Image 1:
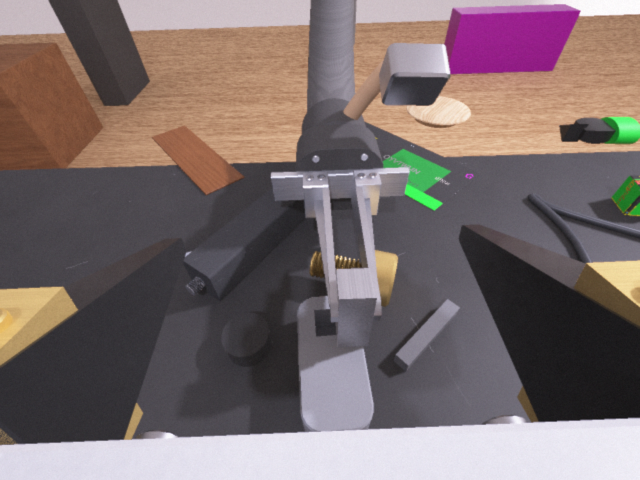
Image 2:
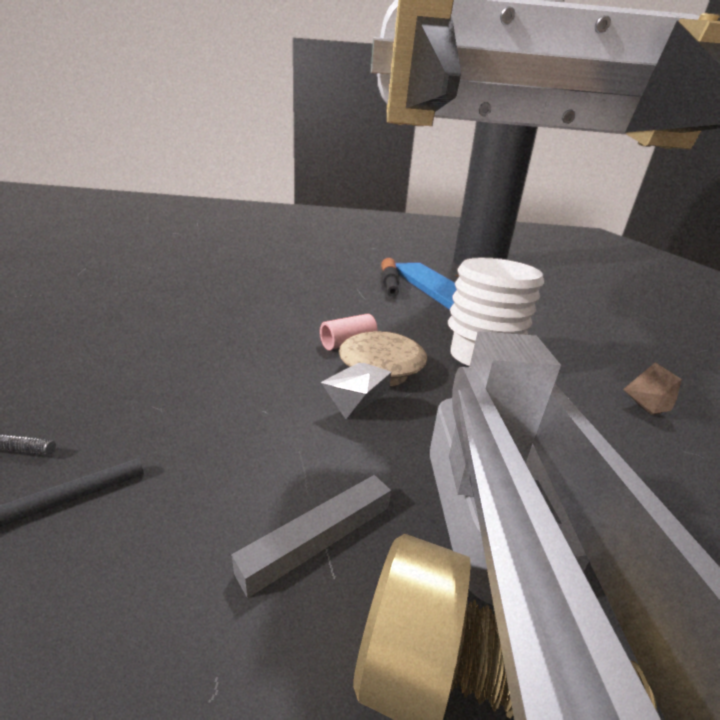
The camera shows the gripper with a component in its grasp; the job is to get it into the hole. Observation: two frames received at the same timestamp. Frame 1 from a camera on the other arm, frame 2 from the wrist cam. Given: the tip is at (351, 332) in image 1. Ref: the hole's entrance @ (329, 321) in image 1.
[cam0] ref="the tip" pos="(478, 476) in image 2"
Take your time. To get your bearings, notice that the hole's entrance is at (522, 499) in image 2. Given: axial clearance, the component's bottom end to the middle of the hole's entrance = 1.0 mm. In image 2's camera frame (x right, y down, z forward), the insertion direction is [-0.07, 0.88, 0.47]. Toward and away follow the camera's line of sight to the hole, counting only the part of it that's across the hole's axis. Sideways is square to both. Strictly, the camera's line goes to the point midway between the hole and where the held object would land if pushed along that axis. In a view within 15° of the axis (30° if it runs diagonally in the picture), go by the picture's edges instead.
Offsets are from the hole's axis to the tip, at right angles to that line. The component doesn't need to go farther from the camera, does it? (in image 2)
No, it doesn't.
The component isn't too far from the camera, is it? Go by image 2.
Yes, it is.
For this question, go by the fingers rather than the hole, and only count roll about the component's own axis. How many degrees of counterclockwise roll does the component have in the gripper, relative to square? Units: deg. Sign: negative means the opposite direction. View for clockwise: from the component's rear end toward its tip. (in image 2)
0
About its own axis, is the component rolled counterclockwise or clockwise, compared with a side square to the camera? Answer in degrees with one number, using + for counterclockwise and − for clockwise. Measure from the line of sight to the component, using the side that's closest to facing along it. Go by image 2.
24
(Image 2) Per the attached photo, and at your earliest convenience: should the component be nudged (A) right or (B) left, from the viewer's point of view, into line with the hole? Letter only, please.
A
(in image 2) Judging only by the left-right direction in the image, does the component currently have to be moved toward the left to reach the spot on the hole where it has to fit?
No
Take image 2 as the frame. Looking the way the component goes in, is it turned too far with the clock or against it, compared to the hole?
With it
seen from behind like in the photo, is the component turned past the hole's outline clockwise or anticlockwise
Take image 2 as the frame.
clockwise
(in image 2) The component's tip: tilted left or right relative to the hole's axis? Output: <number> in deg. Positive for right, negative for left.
0
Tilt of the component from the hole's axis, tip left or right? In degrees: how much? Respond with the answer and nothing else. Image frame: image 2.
0°
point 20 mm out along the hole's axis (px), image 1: (329, 304)
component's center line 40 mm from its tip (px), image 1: (354, 294)
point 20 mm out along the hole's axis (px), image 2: (539, 452)
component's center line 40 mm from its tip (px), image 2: (507, 376)
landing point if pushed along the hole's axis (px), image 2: (478, 478)
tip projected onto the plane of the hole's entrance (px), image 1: (351, 333)
